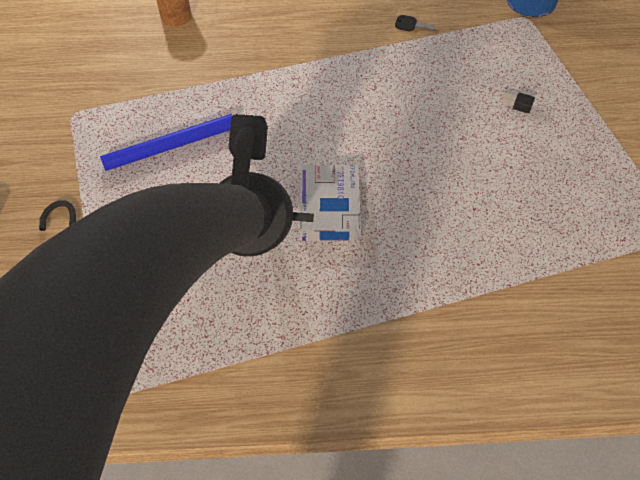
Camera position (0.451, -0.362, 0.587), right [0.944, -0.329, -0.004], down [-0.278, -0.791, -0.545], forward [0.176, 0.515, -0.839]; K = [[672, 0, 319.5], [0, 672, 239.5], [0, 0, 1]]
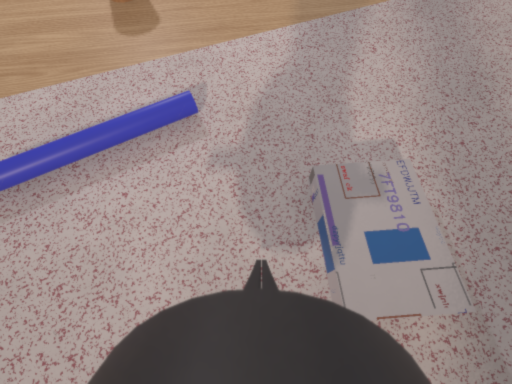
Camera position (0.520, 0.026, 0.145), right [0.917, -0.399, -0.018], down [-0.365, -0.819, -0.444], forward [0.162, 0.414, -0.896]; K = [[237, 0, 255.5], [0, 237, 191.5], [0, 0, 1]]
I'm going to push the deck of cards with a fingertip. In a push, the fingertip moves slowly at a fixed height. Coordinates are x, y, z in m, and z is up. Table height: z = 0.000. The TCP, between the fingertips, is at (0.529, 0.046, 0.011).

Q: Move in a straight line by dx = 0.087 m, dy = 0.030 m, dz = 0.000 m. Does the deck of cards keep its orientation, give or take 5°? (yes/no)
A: no

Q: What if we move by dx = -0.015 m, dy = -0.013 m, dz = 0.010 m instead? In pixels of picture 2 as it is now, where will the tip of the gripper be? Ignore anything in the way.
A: (243, 301)

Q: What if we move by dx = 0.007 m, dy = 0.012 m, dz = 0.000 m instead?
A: (264, 240)
